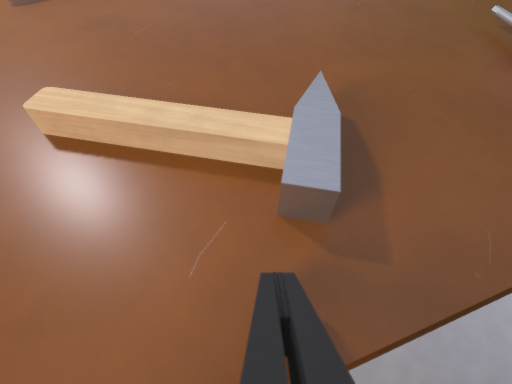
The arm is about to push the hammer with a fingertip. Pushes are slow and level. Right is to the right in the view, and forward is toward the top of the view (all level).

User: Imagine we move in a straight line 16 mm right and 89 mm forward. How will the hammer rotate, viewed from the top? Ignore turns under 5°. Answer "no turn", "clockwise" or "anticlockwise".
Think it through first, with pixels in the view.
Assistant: The push goes from (276, 288) to (296, 139).
In the view, it goes mostly up.
The center of mass is at (295, 144).
The push's line passes through the center of mass.
Pushing up, through the center of mass, slides it with almost no turn.
Answer: no turn
